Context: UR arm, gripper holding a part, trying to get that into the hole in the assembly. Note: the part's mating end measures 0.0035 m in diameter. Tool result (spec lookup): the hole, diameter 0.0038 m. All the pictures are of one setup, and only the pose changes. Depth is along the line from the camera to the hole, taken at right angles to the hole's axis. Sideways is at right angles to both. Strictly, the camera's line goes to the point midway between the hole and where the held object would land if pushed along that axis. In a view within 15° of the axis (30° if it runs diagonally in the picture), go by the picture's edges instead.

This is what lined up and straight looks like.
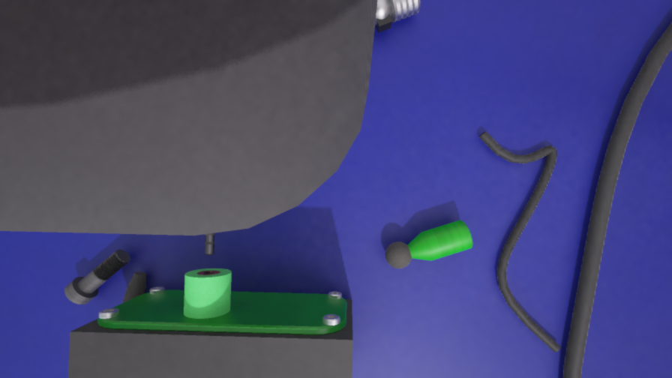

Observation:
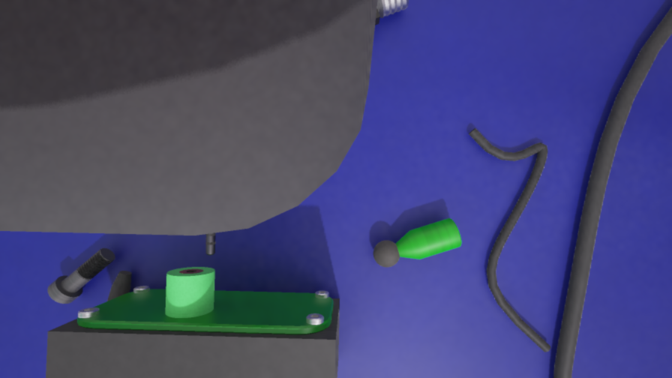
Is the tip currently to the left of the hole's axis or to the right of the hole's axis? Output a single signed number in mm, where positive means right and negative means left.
6.7
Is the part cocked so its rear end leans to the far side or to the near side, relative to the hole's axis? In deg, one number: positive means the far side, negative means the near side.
-4
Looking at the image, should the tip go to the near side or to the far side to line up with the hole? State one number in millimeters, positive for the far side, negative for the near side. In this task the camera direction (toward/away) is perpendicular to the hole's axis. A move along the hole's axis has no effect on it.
-1.3
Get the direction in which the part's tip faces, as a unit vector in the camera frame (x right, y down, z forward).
[-0.03, 1.00, 0.04]

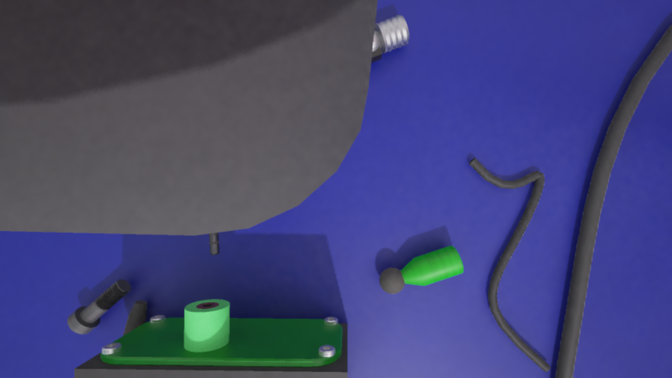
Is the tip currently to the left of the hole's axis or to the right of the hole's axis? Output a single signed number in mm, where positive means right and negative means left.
2.4
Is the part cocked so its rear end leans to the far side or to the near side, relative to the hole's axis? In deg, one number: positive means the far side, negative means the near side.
2
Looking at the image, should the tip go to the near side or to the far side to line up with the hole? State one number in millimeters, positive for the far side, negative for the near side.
6.0
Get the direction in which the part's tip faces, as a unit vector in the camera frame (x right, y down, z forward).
[0.08, 1.00, -0.03]

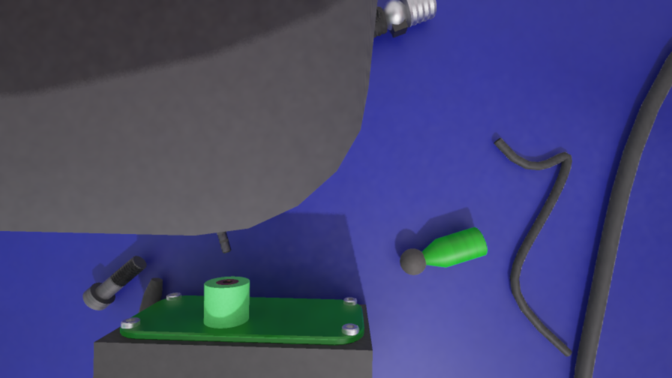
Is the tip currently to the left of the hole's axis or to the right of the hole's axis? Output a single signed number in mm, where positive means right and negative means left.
-0.3
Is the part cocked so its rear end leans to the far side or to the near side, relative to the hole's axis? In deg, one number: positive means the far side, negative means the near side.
7
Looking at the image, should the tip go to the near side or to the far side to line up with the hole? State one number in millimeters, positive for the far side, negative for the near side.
0.9
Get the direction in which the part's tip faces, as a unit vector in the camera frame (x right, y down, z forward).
[0.28, 0.96, -0.02]
